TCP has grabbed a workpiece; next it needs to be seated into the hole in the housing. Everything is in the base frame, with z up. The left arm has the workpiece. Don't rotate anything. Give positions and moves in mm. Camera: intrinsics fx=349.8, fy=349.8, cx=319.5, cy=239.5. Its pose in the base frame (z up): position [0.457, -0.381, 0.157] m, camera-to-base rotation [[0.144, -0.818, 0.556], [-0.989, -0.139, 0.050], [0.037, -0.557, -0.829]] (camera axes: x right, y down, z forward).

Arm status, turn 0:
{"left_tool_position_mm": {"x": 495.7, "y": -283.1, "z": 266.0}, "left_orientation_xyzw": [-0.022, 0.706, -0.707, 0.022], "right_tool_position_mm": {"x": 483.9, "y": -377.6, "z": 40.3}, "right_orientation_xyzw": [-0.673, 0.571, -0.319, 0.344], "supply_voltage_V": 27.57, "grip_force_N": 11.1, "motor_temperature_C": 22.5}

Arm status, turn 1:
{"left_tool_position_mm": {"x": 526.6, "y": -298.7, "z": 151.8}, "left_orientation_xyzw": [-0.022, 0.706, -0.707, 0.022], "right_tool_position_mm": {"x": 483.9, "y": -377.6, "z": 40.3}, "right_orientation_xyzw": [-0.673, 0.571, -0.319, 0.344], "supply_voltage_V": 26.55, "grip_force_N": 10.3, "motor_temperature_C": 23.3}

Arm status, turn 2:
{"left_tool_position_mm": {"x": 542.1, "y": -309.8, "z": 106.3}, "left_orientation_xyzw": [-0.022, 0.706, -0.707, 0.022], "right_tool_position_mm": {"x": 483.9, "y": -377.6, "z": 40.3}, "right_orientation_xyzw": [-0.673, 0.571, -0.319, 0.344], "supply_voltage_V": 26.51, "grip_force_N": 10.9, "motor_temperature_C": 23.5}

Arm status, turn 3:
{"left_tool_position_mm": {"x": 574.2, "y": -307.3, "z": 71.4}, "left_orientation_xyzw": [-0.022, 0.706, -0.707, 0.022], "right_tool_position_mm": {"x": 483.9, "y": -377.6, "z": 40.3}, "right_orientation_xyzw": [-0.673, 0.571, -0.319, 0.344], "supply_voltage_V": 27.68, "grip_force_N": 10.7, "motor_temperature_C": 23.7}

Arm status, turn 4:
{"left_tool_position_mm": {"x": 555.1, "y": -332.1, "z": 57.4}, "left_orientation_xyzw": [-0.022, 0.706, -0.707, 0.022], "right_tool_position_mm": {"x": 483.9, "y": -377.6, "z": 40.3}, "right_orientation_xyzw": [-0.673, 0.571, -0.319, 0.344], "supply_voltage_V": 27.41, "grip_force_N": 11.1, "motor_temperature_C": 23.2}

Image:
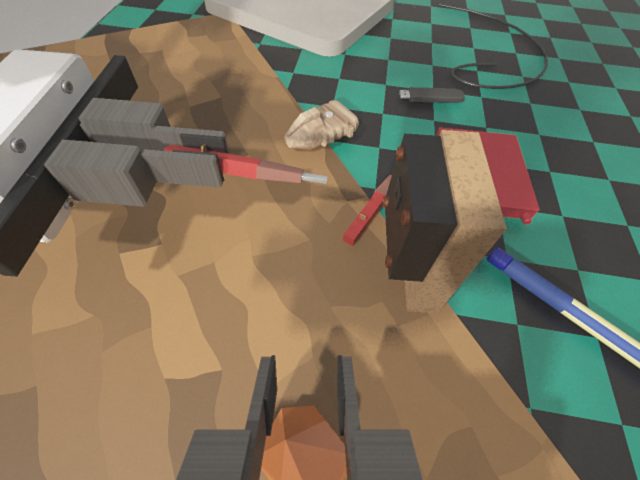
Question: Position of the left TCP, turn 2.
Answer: {"x": 542.1, "y": -309.8, "z": 106.3}
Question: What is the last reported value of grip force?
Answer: 11.1 N
